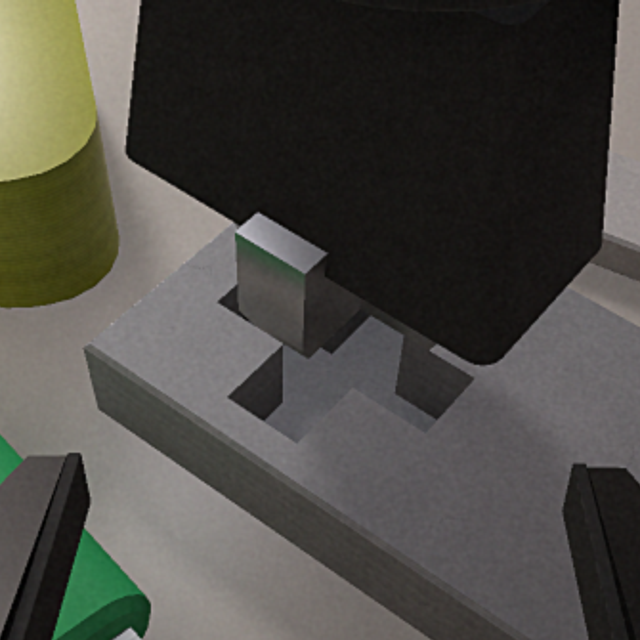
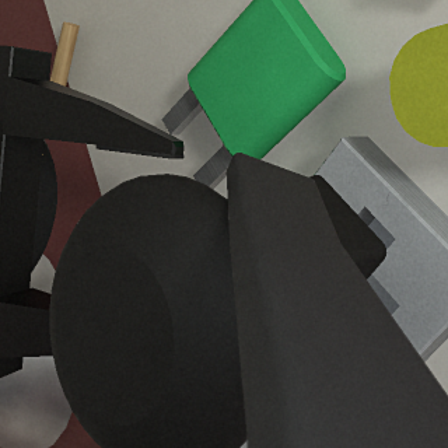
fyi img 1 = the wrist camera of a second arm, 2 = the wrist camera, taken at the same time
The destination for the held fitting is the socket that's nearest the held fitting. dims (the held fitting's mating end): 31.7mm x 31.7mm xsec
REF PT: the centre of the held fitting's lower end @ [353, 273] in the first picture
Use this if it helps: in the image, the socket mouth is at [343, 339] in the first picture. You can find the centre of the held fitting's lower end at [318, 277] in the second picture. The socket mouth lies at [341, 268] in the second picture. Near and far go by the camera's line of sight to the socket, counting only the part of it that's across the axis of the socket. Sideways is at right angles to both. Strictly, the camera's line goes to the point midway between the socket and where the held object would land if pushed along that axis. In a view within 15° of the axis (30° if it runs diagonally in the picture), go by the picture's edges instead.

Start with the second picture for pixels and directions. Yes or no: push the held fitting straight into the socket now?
Yes. It's lined up and straight, so push it straight in.
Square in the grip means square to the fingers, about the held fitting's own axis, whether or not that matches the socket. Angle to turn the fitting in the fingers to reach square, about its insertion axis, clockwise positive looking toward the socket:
-13°
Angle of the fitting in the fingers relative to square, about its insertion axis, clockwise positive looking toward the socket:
+13°
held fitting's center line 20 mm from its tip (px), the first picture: [365, 133]
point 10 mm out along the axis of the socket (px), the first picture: [348, 284]
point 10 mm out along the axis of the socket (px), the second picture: [319, 274]
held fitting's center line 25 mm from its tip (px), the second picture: [256, 295]
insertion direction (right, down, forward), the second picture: [0.65, 0.01, 0.76]
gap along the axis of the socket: 11.1 mm
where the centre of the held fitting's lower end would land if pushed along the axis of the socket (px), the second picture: [342, 271]
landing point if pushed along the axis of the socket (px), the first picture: [347, 336]
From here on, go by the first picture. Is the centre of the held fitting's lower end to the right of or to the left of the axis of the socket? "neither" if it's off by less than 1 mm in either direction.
neither
